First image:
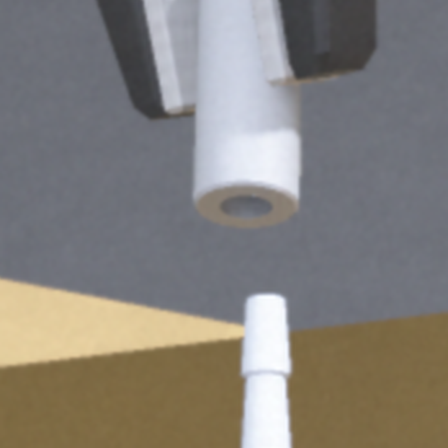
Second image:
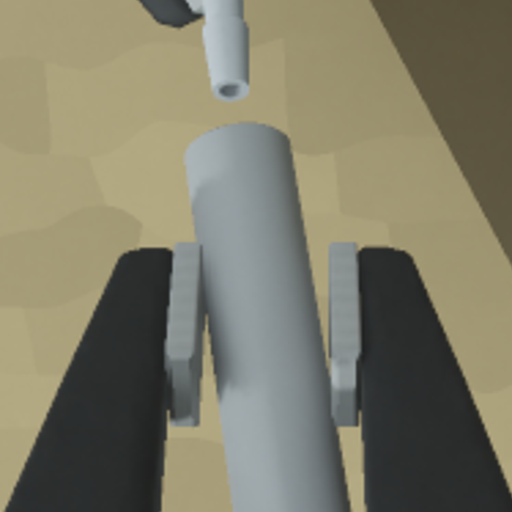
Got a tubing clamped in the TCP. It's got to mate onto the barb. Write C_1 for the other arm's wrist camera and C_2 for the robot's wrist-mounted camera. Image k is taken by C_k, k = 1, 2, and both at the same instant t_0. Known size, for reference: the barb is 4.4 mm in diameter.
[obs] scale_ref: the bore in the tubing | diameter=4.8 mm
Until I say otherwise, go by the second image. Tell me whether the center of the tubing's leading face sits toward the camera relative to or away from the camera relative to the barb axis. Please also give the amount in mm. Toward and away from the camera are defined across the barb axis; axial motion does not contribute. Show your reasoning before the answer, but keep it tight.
The second image: leading end at (237, 148), barb at (231, 90)
The first image: leading end at (246, 207), barb at (265, 300)
Let g be the gap along the axis, d the offset away from the second image's camera, and s the offset to the right in the second image
s ≈ 0.1 mm
In the second image it looks 5.1 mm out along the axis: 0.81 g + 0.58 d = 5.1
In the first image it looks 8.3 mm out along the axis: 0.96 g - 0.21 d - 0.19 s = 8.3
Solving: g = 8.1 mm, d = -2.5 mm
Final answer: 2.5 mm toward

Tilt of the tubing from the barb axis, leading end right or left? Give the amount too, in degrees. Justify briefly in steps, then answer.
Leading end at (237, 148)
30 mm back along its center line: (285, 469)
If it were straight, that would be at (266, 460)
The difference has a component of 18.7 px right
At about 12.34 px/mm, that's 18.7 / 12.34 = 1.5 mm
Its tail end leans asin(1.5 / 30) = 3° that way, so its leading end points left
Final answer: 3° left

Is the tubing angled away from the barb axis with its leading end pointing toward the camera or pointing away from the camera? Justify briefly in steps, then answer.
If it were straight, the tubing would be seen about 56° from end-on
It's seen about 61° from end-on
Its tail end leans 61 - 56 = 5° away from the camera, so its leading end points toward the camera
Final answer: Toward

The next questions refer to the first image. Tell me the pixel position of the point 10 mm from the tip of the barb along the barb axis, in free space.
(265, 193)

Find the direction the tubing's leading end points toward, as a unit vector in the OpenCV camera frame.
[-0.02, 0.96, -0.26]

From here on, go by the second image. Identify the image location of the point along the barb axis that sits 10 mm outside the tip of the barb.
(239, 182)

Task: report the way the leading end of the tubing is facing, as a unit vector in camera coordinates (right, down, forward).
[-0.15, -0.91, 0.40]

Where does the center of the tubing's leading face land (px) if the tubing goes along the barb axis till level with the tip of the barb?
(230, 74)

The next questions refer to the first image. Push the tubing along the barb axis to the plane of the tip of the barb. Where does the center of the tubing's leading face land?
(246, 294)

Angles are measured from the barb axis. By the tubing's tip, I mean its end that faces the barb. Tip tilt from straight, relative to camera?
5° toward the camera.

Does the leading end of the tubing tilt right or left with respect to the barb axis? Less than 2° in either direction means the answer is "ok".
ok
